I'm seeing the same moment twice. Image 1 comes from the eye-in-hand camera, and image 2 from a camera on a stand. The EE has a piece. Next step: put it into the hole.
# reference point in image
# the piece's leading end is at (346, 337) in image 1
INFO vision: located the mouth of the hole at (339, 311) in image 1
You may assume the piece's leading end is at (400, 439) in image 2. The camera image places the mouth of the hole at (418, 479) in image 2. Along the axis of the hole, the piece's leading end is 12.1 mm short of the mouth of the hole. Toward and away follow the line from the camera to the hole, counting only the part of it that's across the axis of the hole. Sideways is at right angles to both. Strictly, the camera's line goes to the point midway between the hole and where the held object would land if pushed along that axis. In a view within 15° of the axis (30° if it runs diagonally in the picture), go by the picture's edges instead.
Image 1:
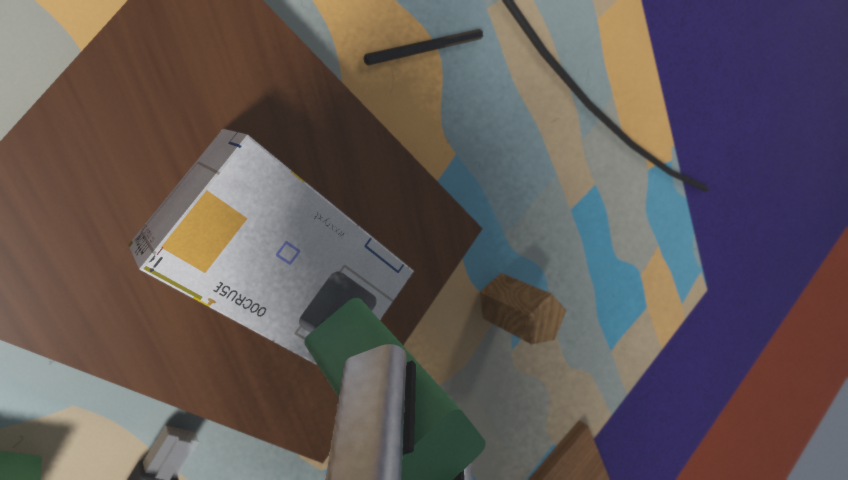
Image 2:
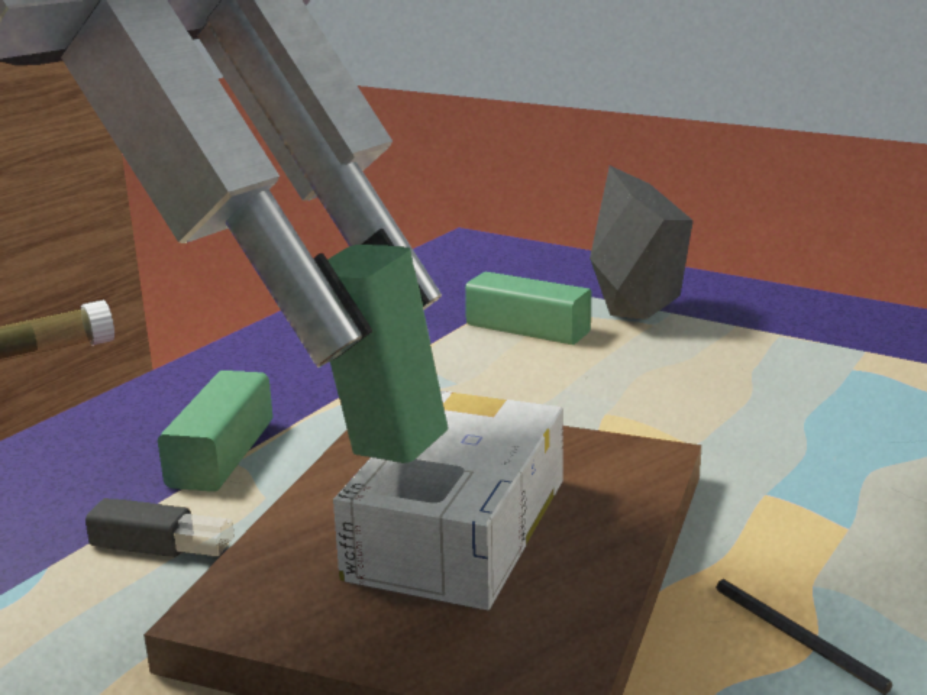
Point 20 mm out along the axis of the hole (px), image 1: (367, 333)
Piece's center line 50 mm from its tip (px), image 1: (430, 445)
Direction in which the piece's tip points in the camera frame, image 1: [-0.53, -0.39, 0.75]
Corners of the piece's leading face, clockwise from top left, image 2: (348, 453), (392, 416), (452, 426), (409, 464)
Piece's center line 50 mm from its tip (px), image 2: (362, 276)
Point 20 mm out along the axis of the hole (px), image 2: (415, 416)
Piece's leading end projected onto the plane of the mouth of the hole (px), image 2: (402, 477)
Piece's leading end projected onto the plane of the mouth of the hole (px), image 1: (330, 323)
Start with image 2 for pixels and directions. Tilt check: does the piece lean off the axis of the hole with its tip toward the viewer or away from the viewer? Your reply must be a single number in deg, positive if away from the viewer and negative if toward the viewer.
0
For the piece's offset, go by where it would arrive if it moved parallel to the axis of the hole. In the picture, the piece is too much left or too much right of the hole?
Too much left
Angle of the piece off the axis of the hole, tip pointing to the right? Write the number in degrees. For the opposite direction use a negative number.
9
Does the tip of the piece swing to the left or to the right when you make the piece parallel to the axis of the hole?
Left
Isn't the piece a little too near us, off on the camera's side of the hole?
No
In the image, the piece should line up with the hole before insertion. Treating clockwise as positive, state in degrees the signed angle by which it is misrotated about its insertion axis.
+13°
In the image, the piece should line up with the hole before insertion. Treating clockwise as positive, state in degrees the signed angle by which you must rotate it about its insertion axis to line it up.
-13°
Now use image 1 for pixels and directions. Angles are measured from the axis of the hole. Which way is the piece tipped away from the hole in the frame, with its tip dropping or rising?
rising
